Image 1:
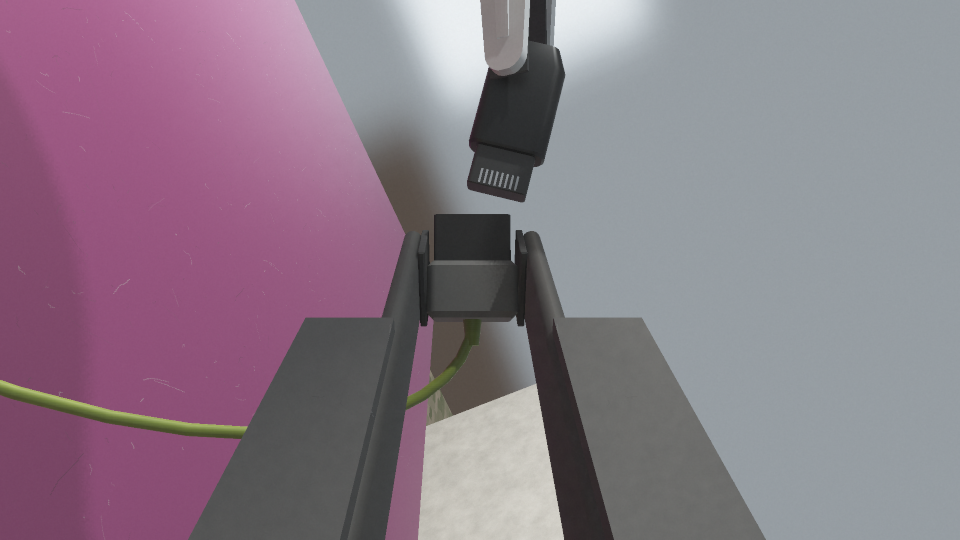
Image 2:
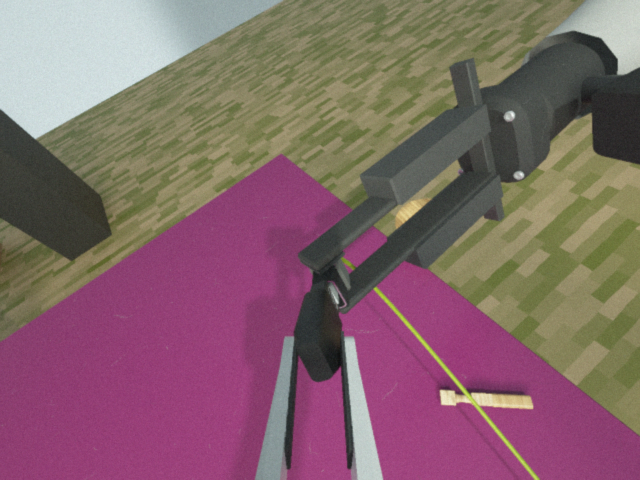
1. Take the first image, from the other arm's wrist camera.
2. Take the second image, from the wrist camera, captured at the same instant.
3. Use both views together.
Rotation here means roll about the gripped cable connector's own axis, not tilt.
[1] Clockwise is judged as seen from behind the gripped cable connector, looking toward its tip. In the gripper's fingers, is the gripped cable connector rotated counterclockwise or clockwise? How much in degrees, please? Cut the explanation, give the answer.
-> counterclockwise, 24 degrees
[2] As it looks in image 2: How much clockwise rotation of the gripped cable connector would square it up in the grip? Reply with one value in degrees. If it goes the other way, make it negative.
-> 24
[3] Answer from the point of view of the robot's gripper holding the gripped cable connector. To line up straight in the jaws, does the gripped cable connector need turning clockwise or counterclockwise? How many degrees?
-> clockwise, 24 degrees
